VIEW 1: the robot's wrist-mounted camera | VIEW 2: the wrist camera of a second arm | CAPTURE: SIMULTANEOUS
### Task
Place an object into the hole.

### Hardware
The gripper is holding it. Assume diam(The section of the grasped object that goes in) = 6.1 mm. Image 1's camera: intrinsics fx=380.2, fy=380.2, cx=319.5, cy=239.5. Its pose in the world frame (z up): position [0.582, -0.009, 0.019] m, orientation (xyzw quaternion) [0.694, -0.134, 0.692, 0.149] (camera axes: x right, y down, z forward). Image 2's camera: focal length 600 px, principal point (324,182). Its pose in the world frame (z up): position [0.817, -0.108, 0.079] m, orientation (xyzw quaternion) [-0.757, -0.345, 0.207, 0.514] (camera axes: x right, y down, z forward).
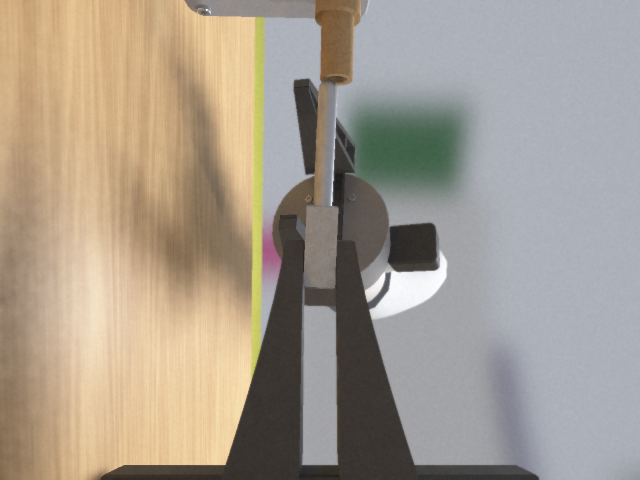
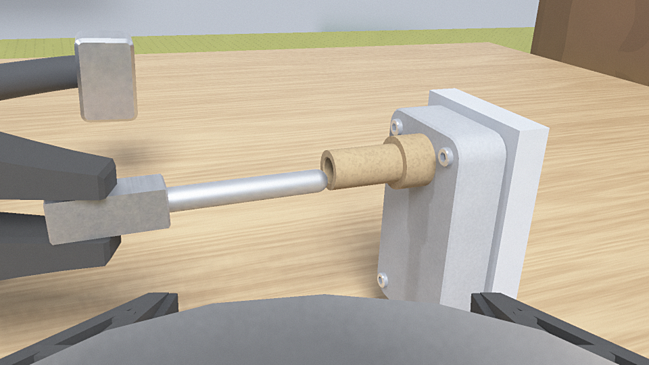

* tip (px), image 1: (328,80)
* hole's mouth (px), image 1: (336,80)
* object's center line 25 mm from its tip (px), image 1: (324,158)
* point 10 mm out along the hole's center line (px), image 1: (335,111)
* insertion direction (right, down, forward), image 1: [0.02, -1.00, -0.05]
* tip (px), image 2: (326,179)
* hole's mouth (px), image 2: (328,170)
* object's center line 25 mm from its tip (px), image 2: (231,191)
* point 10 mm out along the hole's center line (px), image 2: (291,174)
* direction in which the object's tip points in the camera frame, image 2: [0.94, -0.12, 0.33]
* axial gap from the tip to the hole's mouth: 0.2 mm
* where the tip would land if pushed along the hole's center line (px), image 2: (327,179)
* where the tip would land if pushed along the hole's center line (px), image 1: (328,79)

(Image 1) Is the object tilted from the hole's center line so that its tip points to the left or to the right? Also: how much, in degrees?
right, 1 degree

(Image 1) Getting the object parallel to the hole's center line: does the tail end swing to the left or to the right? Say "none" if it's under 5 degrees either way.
none

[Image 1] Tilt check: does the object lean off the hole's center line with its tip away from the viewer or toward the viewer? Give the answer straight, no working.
away

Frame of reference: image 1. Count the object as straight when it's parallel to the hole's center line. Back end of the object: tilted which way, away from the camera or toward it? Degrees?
Toward the camera, 2°

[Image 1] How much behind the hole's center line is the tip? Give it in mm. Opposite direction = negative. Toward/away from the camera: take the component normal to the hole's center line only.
-0.1

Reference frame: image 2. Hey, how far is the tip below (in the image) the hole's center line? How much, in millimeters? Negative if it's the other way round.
2.3

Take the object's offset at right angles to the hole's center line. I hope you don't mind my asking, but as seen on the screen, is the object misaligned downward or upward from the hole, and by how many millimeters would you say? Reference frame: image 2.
Downward, 2.3 mm

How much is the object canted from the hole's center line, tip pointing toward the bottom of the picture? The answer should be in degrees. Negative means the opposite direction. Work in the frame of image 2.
-1

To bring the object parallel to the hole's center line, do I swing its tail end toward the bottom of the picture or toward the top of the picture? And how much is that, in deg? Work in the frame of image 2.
up, 1 degree
